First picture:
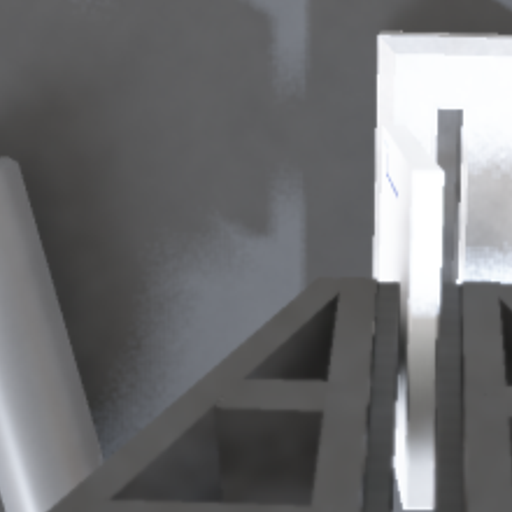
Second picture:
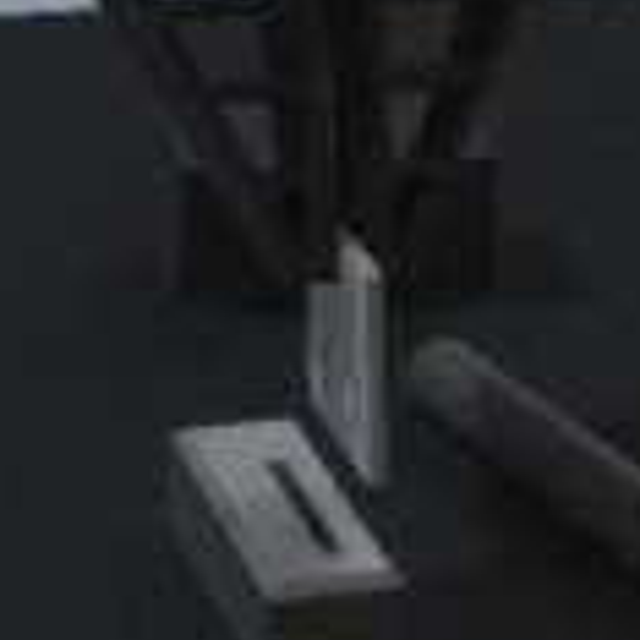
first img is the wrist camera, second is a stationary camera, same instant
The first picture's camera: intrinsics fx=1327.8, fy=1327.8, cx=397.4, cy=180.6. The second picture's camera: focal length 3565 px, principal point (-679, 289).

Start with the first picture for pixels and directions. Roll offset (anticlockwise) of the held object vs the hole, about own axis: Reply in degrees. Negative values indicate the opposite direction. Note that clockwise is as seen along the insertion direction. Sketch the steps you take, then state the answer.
Across its leading end, its midline runs from (379, 253) to (402, 253)
Matched to the hole, that would run from (379, 253) to (402, 253)
So it's rolled about 0°
Final answer: 0

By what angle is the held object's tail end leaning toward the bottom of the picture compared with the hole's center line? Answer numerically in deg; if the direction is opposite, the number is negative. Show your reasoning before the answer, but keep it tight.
Leading end at (390, 253)
30 mm back along its center line: (420, 336)
If it were straight, that would be at (386, 335)
The difference has a component of 2.0 px toward the bottom of the picture
At about 13.88 px/mm, that's 2.0 / 13.88 = 0.1 mm
Its tail end leans asin(0.1 / 30) = 0° that way
Final answer: 0

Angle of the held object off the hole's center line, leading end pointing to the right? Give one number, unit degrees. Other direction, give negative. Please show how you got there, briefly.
Leading end at (390, 253)
30 mm back along its center line: (420, 336)
If it were straight, that would be at (386, 335)
The difference has a component of 33.8 px to the right
At about 14.24 px/mm, that's 33.8 / 14.24 = 2.4 mm
Its tail end leans asin(2.4 / 30) = 5° that way, so its leading end points to the left
Final answer: -5

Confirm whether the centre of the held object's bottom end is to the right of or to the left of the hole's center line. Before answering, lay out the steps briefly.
Leading end at (390, 253), hole at (447, 232)
Gap along the axis ≈ 9.0 mm
Pushed straight in, it lands at (391, 236)
Its miss has a component of 55.2 px to the left
Scale that way ≈ 10.08 px/mm
Offset = 55.2 / 10.08 = 5.5 mm
Final answer: left

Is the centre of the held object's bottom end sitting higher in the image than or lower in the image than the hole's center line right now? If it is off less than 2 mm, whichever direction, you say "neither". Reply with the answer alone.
neither
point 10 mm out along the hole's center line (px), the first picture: (450, 251)
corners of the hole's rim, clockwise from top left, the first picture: (437, 109), (463, 109), (455, 352), (431, 351)
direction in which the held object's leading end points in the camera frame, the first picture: [-0.07, -0.14, 0.99]
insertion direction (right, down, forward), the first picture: [0.00, -0.14, 0.99]
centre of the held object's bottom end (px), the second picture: (347, 443)
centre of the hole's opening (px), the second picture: (305, 506)
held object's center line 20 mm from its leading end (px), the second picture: (344, 314)
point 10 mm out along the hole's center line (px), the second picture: (309, 442)
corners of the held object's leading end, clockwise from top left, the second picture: (311, 401), (325, 399), (385, 486), (369, 488)
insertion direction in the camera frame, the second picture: [0.07, 0.88, 0.46]
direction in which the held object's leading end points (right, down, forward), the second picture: [0.15, 0.88, 0.46]
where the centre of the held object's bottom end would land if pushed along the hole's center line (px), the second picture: (343, 500)
